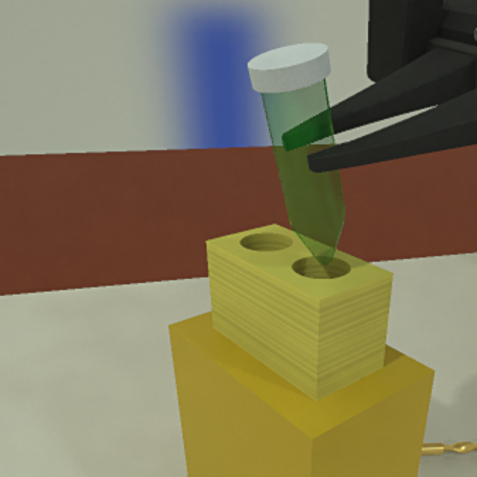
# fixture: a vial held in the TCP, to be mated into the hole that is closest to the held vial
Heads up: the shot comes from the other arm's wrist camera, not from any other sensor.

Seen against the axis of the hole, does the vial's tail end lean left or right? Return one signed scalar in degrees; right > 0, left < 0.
-11
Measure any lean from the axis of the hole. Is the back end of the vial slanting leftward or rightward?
It slants leftward.
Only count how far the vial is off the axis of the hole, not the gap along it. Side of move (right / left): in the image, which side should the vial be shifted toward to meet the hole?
Left
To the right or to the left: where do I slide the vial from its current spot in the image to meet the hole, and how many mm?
To the left, 1.7 mm
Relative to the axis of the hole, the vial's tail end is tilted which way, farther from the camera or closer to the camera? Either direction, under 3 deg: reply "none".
Closer
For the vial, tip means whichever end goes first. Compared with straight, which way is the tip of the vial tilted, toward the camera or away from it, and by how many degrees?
Away from the camera, 11°
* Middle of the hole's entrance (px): [321, 267]
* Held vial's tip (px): [325, 261]
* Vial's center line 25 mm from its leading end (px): [315, 205]
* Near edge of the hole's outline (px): [320, 279]
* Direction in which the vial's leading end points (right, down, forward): [0.18, 0.74, 0.65]
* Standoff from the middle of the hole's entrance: 0.20 cm
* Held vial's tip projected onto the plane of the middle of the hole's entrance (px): [325, 266]
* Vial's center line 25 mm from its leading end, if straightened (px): [328, 199]
